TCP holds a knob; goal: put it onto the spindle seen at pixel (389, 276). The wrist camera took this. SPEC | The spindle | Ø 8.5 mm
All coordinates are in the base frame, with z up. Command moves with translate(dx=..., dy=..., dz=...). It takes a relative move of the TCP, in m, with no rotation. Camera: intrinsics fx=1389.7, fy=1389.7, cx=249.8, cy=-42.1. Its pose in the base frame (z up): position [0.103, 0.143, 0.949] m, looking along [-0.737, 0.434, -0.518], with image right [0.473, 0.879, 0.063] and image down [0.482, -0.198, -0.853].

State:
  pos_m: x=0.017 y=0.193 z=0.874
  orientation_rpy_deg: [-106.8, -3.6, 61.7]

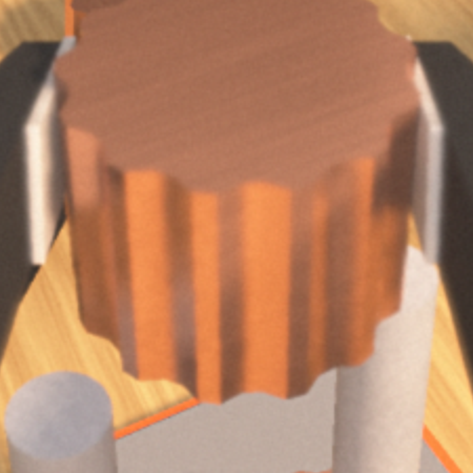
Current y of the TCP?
0.193
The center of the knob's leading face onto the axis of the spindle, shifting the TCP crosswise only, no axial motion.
translate(dx=0.005, dy=0.012, dz=0.001)
